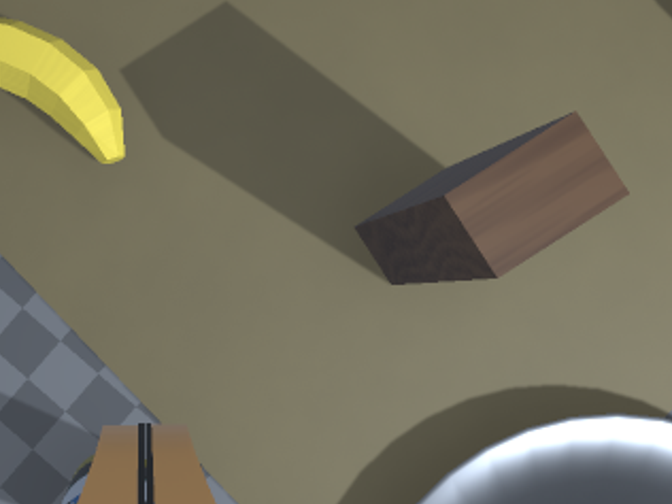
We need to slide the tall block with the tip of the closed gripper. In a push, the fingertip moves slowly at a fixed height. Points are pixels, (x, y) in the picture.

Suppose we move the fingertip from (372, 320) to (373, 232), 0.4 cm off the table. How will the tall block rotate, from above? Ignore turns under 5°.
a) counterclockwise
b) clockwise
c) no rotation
b
